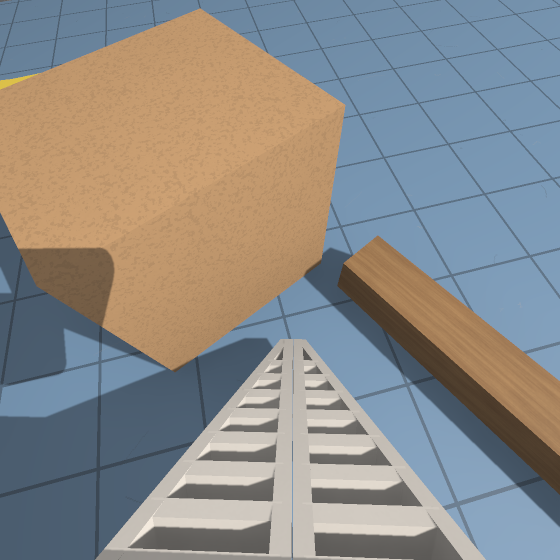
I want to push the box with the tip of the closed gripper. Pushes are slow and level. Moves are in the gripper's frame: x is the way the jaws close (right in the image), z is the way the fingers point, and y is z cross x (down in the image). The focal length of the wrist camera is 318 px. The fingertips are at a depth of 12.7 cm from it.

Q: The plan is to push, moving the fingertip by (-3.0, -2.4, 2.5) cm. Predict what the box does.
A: It slides along with almost no turn.
